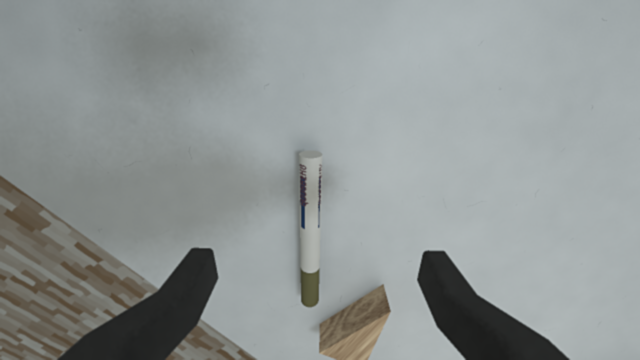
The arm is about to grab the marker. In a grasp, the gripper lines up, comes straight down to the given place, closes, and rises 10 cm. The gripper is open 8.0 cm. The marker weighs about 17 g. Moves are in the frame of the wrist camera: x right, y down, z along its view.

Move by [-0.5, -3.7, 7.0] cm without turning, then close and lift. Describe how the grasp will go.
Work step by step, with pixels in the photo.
Open fingertips: [249, 173] and [372, 175]
Their height above the table: 2.3 cm
Way in: clear.
Between the pads: nothing. They close 0.7 cm short of it.
Answer: The fingers miss it, and close on air.

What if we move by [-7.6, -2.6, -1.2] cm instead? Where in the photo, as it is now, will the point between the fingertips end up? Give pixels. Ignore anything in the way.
[98, 201]

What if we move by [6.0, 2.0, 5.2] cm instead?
[421, 272]

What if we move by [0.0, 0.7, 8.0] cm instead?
[318, 239]
